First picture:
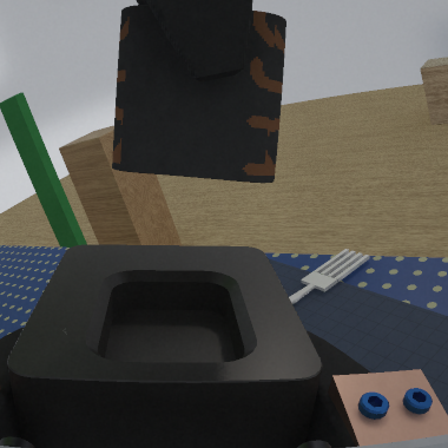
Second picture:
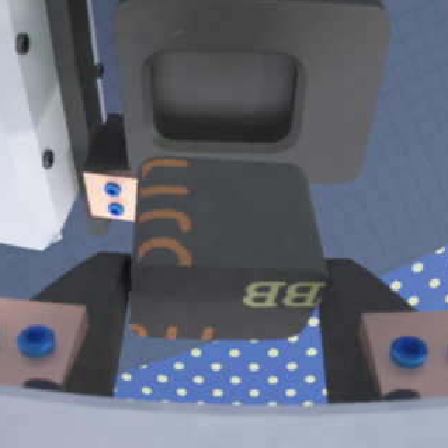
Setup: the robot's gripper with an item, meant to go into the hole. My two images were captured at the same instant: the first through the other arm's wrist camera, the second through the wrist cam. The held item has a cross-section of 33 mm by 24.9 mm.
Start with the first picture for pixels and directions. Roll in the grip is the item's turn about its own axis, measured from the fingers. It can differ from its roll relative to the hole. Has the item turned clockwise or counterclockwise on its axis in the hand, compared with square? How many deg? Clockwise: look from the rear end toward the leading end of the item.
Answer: 7° clockwise
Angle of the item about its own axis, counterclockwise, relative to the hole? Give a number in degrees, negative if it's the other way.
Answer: -7
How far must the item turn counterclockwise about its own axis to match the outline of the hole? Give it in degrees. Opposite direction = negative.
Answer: 7
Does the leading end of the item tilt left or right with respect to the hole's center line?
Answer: Left
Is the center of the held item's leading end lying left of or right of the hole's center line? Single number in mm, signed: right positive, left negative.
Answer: 4
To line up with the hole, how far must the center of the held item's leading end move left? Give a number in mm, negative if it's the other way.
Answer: 4
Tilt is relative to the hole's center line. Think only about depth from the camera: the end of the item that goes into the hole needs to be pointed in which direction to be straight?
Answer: Away from the camera
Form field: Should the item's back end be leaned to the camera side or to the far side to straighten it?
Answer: The back end should be leaned 5° to the camera side.
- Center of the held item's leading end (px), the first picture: (197, 167)
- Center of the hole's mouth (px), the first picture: (171, 308)
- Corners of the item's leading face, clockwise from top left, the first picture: (104, 170), (143, 155), (260, 165), (277, 185)
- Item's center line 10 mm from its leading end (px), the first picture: (201, 110)
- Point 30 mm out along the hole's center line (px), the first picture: (173, 154)
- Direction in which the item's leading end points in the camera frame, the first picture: [-0.06, 0.96, 0.26]
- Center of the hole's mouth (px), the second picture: (223, 104)
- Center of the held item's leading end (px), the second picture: (218, 202)
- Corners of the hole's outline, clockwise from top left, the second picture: (147, 56), (300, 59), (290, 149), (153, 145)
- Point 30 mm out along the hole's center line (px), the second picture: (219, 195)
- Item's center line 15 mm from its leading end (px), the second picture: (222, 263)
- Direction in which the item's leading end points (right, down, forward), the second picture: [-0.04, -0.67, 0.74]
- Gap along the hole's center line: 28 mm
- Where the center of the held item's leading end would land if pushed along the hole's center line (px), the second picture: (221, 119)
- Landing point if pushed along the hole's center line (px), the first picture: (192, 309)
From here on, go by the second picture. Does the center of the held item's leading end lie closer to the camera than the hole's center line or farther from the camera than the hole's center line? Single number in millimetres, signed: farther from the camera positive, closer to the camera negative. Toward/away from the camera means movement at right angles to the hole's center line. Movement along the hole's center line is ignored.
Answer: 4
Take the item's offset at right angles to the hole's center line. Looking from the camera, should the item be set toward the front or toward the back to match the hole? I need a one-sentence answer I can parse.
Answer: It should be set toward the front.
